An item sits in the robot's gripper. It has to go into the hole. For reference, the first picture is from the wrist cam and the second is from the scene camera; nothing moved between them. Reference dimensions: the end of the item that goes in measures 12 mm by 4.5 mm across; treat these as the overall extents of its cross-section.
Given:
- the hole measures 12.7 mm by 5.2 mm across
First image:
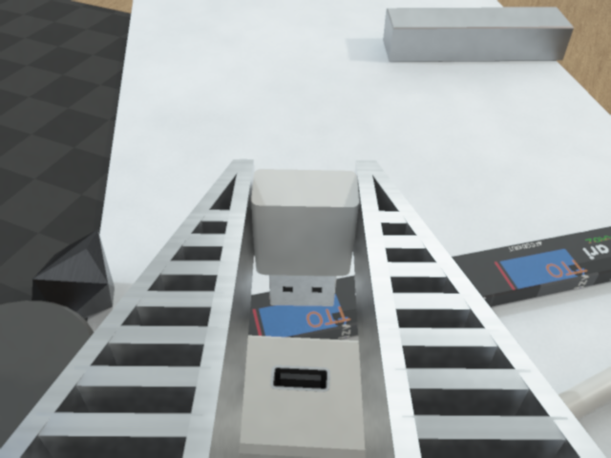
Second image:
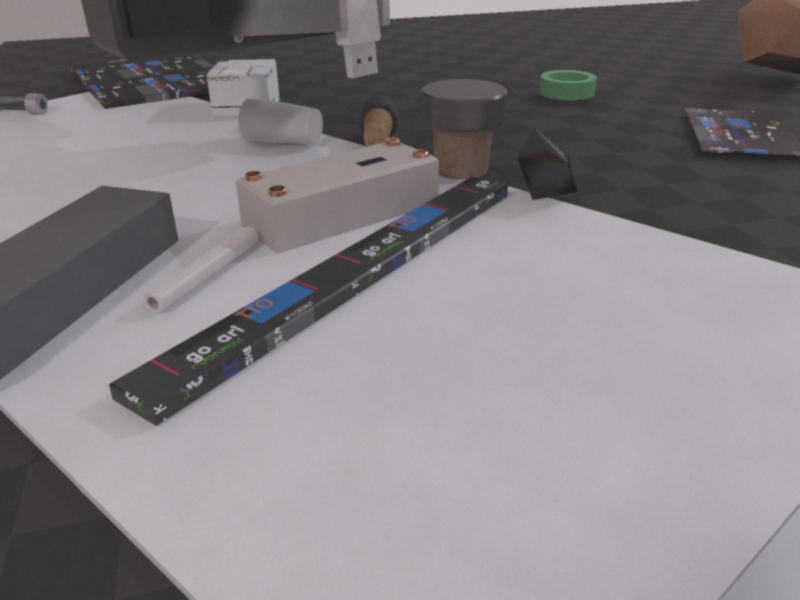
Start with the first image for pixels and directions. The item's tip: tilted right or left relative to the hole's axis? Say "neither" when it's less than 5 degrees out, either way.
neither
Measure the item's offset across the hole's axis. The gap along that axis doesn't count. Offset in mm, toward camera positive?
3 mm
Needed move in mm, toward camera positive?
-3 mm
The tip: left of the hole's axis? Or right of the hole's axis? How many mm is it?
0 mm
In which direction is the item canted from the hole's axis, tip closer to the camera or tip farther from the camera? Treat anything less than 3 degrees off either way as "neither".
Farther
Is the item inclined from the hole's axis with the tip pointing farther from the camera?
Yes
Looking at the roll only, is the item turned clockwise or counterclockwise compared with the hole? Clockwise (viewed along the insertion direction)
Counterclockwise
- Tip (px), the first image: (301,296)
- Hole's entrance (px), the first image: (300,378)
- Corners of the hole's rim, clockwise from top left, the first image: (274,367), (327,370), (326,389), (272,386)
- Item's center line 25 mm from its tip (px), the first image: (304,209)
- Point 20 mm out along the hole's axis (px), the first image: (300,327)
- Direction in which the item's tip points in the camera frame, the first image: [-0.02, 0.64, 0.77]
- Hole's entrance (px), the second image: (371,161)
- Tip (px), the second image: (362,75)
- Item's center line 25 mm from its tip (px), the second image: (354,6)
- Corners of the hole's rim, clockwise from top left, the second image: (355,163), (380,156), (387,159), (362,166)
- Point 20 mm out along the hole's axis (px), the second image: (369,113)
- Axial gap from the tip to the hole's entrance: 34 mm
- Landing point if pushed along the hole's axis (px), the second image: (366,159)
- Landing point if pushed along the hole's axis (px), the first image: (301,390)
